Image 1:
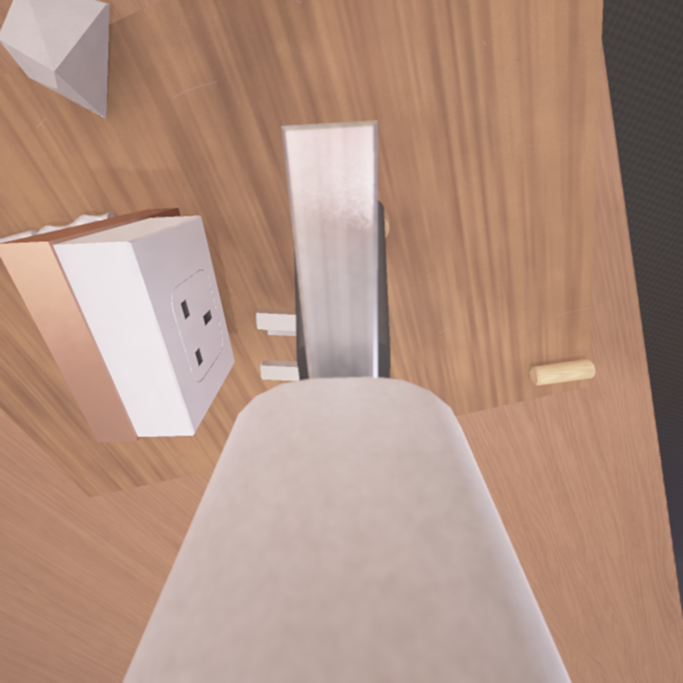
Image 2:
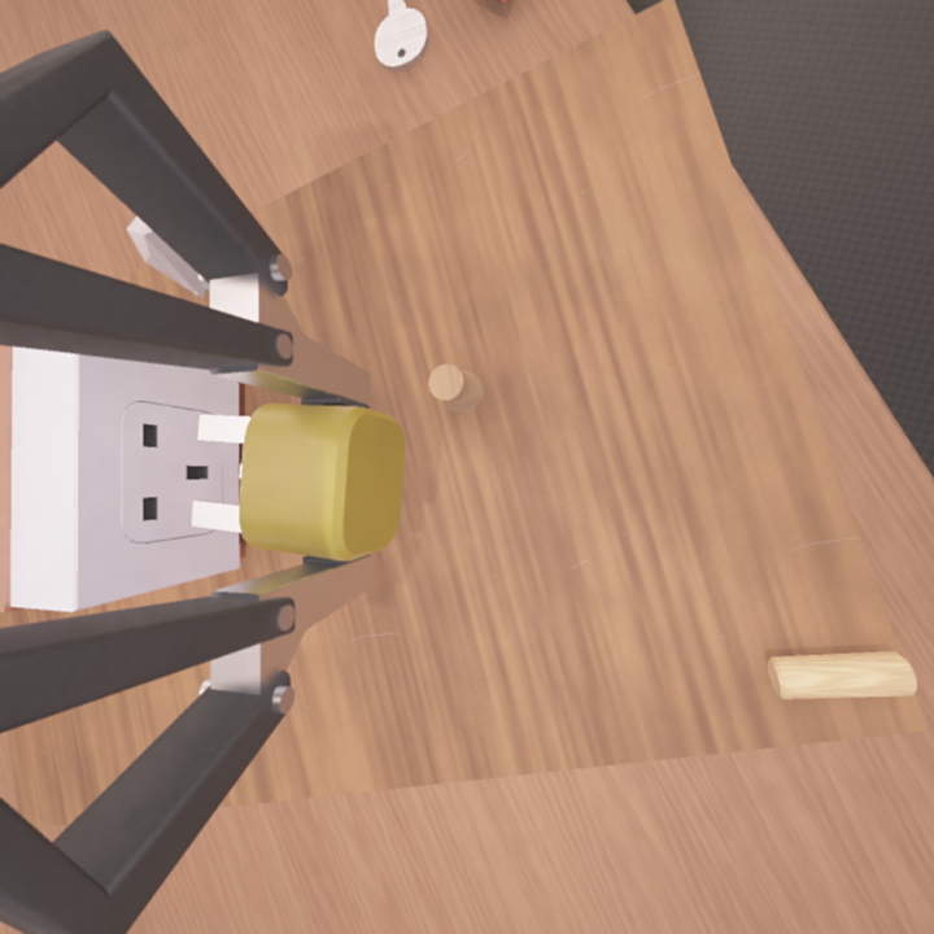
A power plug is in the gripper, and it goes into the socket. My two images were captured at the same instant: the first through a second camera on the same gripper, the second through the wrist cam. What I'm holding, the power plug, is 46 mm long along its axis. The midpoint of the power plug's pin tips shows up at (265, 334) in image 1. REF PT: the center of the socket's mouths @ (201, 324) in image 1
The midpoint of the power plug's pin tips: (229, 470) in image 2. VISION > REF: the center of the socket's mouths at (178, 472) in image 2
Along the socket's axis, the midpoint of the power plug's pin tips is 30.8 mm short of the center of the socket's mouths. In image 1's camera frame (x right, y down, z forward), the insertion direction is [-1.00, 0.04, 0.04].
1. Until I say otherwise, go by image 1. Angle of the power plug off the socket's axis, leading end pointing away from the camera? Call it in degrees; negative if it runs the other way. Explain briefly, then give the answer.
Leading end at (265, 334)
10 mm back along its center line: (289, 335)
If it were straight, that would be at (289, 333)
The difference has a component of 0.2 px further from the camera
At about 0.47 px/mm, that's 0.2 / 0.47 = 0.4 mm
Its back end leans asin(0.4 / 10) = 2° that way, so its leading end points nearer to the camera
Answer: -2
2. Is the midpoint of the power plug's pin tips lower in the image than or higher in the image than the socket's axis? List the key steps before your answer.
Leading end at (265, 334), socket at (201, 324)
Gap along the axis ≈ 30.8 mm
Pushed straight in, it lands at (190, 336)
Its miss has a component of 12.0 px toward the bottom of the picture
Scale that way ≈ 2.36 px/mm
Offset = 12.0 / 2.36 = 5.1 mm
Answer: lower
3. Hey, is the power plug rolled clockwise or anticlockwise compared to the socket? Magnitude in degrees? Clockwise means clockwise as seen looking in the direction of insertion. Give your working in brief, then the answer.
Across its leading end, its midline runs from (262, 301) to (267, 363)
Matched to the socket, that would run from (262, 301) to (267, 363)
So it's rolled about 0°
Answer: 0°
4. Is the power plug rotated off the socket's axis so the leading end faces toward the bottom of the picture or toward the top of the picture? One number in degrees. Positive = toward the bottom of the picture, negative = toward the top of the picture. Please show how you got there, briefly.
Leading end at (265, 334)
10 mm back along its center line: (289, 335)
If it were straight, that would be at (289, 333)
The difference has a component of 2.1 px toward the bottom of the picture
At about 2.47 px/mm, that's 2.1 / 2.47 = 0.9 mm
Its back end leans asin(0.9 / 10) = 5° that way, so its leading end points toward the top of the picture
Answer: -5
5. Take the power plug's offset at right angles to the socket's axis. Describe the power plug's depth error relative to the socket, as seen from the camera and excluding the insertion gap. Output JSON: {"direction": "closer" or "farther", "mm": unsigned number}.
{"direction": "closer", "mm": 10.4}
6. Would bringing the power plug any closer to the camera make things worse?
Yes
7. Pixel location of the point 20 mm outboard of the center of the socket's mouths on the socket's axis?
(246, 322)
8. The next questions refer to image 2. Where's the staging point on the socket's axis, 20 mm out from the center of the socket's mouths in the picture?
(229, 471)
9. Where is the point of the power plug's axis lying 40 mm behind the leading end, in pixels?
(357, 482)
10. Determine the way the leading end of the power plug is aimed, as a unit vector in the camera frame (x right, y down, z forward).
[-0.96, -0.07, 0.27]
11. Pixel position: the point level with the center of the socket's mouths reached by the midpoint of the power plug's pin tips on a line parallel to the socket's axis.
(143, 472)
